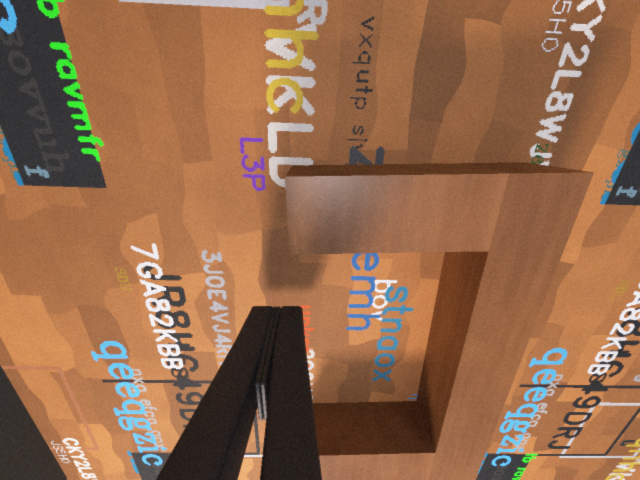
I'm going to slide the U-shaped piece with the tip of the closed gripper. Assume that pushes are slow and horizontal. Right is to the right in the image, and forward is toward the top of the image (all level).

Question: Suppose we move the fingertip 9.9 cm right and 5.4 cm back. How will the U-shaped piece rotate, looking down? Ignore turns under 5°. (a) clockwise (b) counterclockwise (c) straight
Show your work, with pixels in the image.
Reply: The push goes from [277, 321] to [467, 399].
In the image, it goes mostly right.
The center of mass is at [425, 347].
The push's line passes below the center of mass.
Pushing right, below the center of mass, turns it counterclockwise.
Answer: b

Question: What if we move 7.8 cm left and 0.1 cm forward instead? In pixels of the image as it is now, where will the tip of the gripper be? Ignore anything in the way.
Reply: [103, 322]

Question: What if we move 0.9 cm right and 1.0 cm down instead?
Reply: [298, 307]

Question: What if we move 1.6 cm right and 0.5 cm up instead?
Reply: [312, 328]

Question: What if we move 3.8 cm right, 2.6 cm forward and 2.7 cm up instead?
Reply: [379, 312]

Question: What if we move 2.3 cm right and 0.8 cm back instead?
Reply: [328, 335]
